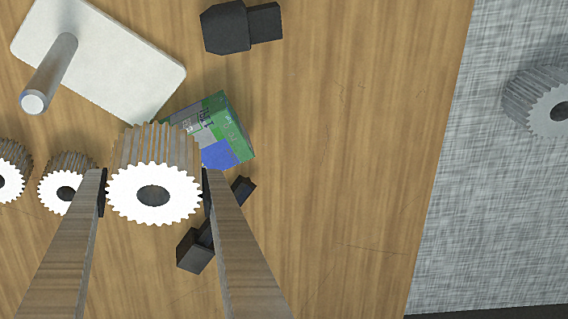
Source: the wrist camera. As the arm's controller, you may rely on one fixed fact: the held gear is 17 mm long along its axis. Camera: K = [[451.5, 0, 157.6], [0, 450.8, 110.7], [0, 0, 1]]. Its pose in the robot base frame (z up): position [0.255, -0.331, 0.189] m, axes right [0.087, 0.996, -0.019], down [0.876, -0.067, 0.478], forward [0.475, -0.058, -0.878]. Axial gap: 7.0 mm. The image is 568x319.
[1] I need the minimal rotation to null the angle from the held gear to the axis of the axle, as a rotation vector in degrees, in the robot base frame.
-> [-3, -11, 0]

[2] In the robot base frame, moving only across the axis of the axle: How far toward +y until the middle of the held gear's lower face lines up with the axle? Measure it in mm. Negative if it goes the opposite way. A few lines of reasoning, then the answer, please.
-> Move to the right ≈ -42.2 mm, along [0.37, 0.93, 0.00]
Move further from the camera ≈ -1.7 mm, along [0.93, -0.37, 0.00]
y: -42.2 × 0.93 + -1.7 × -0.37 = -38.6 mm
=> -38.6

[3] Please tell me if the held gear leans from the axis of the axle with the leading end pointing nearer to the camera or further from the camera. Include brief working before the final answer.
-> Leading end at (156, 154)
10 mm back along its center line: (154, 177)
If it were straight, that would be at (155, 173)
The difference has a component of 5.2 px further from the camera
At about 2.73 px/mm, that's 5.2 / 2.73 = 1.9 mm
Its tail end leans asin(1.9 / 10) = 11° that way, so its leading end points nearer to the camera
=> nearer

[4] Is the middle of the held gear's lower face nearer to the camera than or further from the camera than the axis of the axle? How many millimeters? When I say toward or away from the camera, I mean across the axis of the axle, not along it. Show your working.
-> Leading end at (156, 154), axle at (32, 104)
Gap along the axis ≈ 7.0 mm
Pushed straight on, it lands at (157, 142)
Its miss has a component of 4.3 px further from the camera
Scale that way ≈ 2.62 px/mm
Offset = 4.3 / 2.62 = 1.6 mm
=> further, 1.6 mm

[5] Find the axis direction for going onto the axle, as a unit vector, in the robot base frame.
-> [0.00, 0.00, -1.00]

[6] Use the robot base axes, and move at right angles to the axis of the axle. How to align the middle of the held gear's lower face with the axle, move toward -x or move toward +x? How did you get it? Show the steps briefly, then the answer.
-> Move to the right ≈ -42.2 mm, along [0.37, 0.93, 0.00]
Move further from the camera ≈ -1.7 mm, along [0.93, -0.37, 0.00]
x: -42.2 × 0.37 + -1.7 × 0.93 = -17.2 mm
=> -x

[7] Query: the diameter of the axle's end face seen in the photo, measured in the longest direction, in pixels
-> 23 px

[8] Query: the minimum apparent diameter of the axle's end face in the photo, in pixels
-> 19 px

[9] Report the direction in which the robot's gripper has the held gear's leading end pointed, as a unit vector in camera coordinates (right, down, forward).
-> [0.05, -0.63, 0.77]

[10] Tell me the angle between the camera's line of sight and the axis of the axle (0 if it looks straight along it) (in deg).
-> 32 degrees

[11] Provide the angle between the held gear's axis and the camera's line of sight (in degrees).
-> 45 degrees

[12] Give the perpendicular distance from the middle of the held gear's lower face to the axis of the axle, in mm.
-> 42.2 mm
